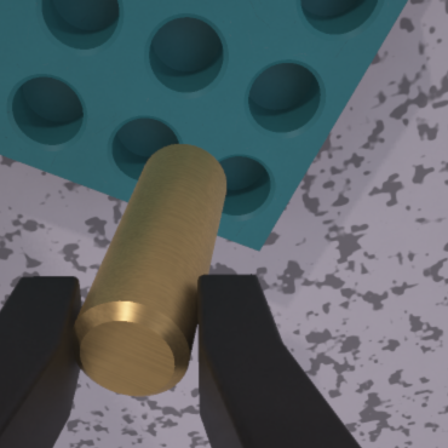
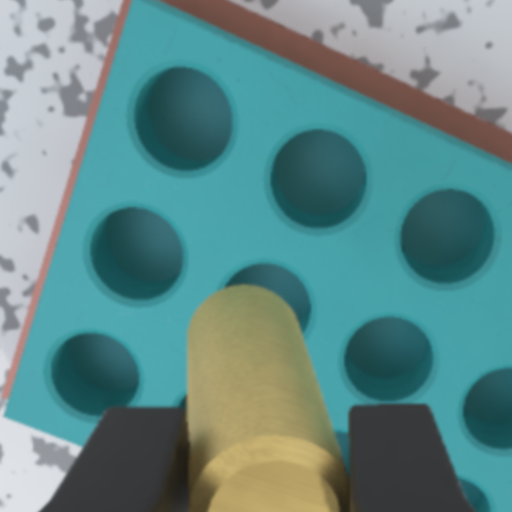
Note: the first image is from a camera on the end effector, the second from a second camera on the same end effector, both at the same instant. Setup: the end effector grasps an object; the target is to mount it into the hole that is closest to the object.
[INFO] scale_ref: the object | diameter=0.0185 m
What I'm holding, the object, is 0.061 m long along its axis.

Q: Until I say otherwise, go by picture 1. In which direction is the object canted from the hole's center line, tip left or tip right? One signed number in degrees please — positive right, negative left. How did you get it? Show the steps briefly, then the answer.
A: Tip at (185, 180)
50 mm back along its center line: (141, 316)
If it were straight, that would be at (184, 327)
The difference has a component of 43.3 px left
At about 6.18 px/mm, that's 43.3 / 6.18 = 7.0 mm
Its back end leans asin(7.0 / 50) = 8° that way, so its tip points right
Answer: 8
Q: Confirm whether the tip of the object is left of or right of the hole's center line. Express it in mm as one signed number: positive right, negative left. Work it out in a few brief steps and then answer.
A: Tip at (185, 180), hole at (186, 57)
Gap along the axis ≈ 49.9 mm
Pushed straight in, it lands at (185, 93)
Its miss has a component of 0.5 px left
Scale that way ≈ 3.75 px/mm
Offset = 0.5 / 3.75 = 0.1 mm
Answer: -0.1
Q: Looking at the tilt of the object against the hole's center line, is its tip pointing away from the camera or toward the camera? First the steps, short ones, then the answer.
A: If it were straight, the object would be seen about 28° from end-on
It's seen about 27° from end-on
Its back end leans 28 - 27 = 1° toward the camera, so its tip points away from the camera
Answer: away
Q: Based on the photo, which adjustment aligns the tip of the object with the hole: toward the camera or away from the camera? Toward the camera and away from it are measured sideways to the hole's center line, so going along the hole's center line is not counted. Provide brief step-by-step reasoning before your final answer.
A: Picture 1: tip at (185, 180), hole at (186, 57)
Picture 2: tip at (243, 336), hole at (265, 310)
Let g be the gap along the axis, d the offset away from picture 1's camera, and s the offset to the right in picture 1
s ≈ -0.1 mm
In picture 1 it looks 24.9 mm out along the axis: 0.32 g + 0.95 d = 24.9
In picture 2 it looks 5.0 mm out along the axis: 0.28 g - 0.93 d + 0.25 s = 5.0
Solving: g = 49.6 mm, d = 9.5 mm
Answer: toward
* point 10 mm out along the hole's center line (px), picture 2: (261, 323)
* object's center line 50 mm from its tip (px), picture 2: (266, 474)
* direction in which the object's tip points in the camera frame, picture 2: [-0.13, -0.45, 0.88]
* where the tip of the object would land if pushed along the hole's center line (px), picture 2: (264, 266)
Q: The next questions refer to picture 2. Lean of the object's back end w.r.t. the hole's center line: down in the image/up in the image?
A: down
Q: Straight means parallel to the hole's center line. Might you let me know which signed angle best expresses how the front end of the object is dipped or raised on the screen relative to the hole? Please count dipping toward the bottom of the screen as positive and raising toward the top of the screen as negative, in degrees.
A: -2°
